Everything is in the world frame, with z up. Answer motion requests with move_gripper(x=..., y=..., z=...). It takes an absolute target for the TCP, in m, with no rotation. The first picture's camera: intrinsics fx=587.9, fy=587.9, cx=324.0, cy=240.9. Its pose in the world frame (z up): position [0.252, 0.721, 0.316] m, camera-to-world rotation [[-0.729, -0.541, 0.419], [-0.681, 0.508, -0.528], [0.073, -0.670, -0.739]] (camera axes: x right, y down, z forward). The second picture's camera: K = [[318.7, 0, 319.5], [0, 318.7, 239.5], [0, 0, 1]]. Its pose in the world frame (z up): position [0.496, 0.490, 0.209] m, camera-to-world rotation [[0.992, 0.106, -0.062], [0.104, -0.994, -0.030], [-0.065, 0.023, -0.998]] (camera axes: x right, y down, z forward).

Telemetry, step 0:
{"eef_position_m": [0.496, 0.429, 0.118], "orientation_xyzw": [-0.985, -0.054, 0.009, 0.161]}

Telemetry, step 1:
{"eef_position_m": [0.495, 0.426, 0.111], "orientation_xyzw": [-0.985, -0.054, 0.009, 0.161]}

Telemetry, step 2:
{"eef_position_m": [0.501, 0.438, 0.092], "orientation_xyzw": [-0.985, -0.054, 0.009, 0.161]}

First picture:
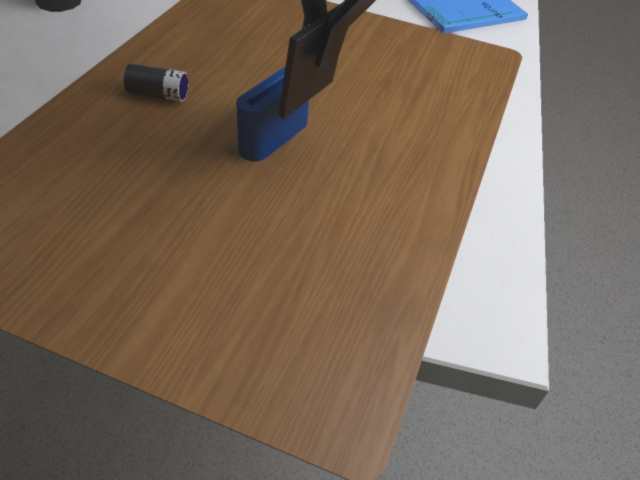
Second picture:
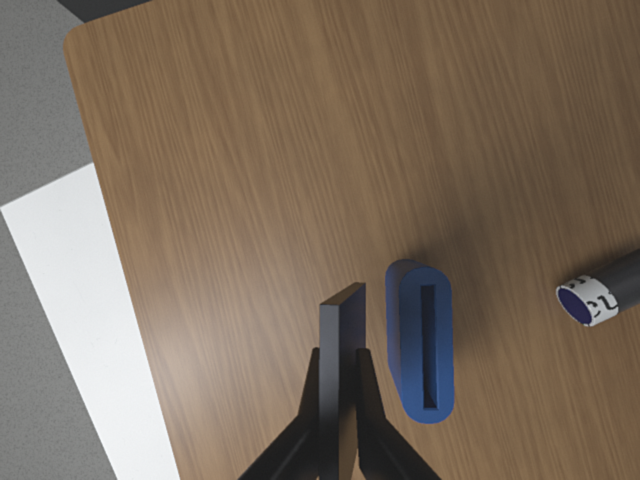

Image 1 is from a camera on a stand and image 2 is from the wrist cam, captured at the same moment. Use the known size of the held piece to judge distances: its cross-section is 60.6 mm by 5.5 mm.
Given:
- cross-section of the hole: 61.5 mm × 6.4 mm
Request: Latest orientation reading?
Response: [-0.985, -0.054, 0.009, 0.161]

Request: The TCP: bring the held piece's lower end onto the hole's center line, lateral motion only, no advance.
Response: move_gripper(x=0.535, y=0.439, z=0.092)
